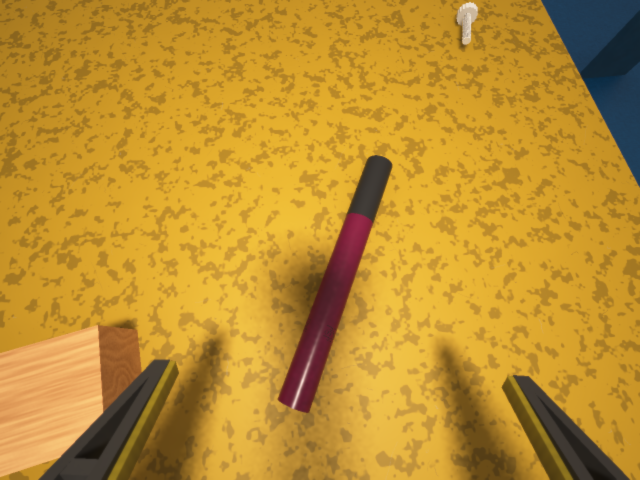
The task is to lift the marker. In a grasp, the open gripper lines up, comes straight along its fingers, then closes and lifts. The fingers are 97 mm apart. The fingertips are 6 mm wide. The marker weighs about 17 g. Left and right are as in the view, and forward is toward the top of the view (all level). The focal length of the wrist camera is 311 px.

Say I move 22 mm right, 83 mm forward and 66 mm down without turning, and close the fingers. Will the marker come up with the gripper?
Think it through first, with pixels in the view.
Open fingertips: [284, 209] and [449, 216]
Their height above the table: 4 mm
Way in: clear.
The fingers overlap it by 22 mm from their tips.
Width at the pads: 21 mm
Once gripped, the pads press on it head-on.
Weight: about 17 g
Center of mass: [342, 267]
The pads can hold that.
Answer: Yes.

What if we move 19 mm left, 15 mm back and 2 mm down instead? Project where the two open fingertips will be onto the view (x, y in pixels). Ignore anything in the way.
[104, 424] and [444, 439]

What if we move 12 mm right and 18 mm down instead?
[233, 363] and [508, 376]

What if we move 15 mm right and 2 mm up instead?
[227, 366] and [559, 381]

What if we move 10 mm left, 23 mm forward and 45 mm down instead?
[205, 307] and [416, 316]
